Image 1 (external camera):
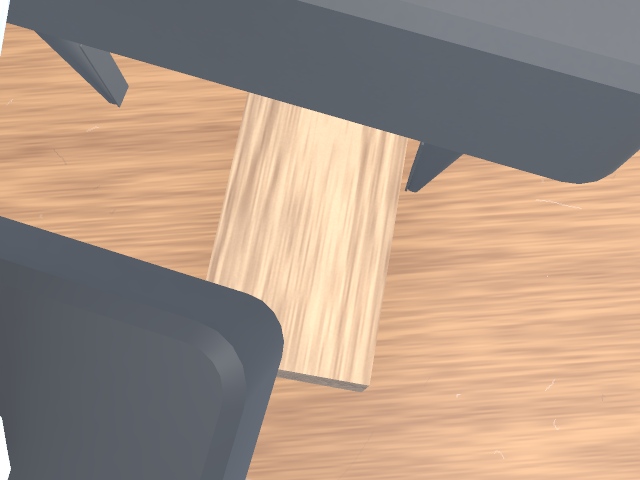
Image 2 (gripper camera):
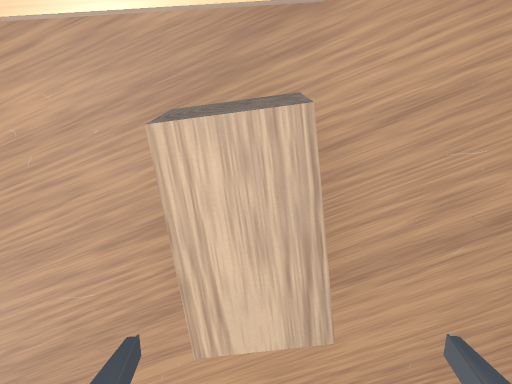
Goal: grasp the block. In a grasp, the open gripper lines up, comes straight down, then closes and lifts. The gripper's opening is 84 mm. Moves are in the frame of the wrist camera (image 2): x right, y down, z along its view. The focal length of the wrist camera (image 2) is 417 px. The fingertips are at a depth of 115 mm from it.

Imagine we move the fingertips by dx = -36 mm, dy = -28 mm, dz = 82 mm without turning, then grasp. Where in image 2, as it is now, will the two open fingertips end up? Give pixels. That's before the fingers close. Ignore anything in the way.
[111, 223] and [289, 222]

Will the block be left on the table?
Yes.

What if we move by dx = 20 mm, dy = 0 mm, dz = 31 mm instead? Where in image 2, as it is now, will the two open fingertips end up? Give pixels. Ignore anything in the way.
[221, 312] and [462, 312]

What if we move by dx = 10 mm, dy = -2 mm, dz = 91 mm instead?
[211, 272] and [381, 272]
